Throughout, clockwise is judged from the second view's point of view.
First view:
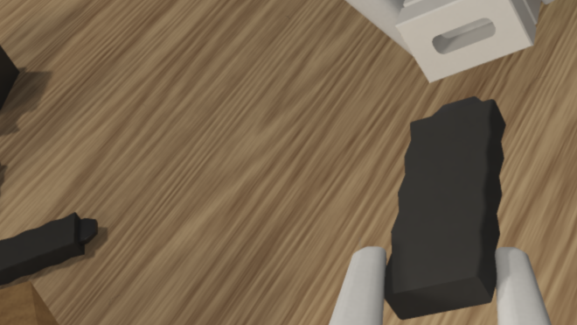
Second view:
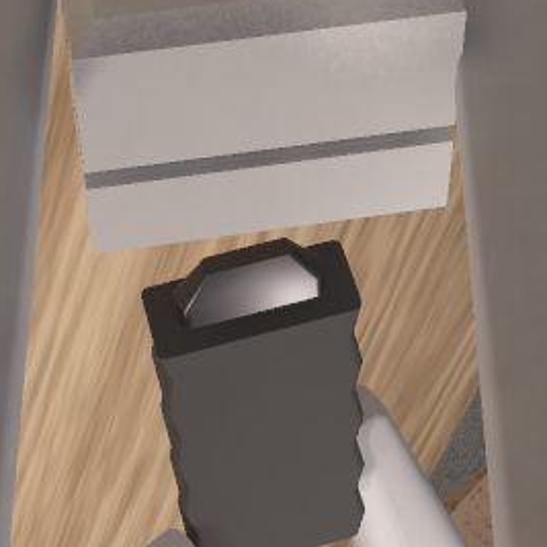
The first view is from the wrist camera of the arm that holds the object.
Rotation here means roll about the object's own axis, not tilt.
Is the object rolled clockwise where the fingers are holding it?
yes
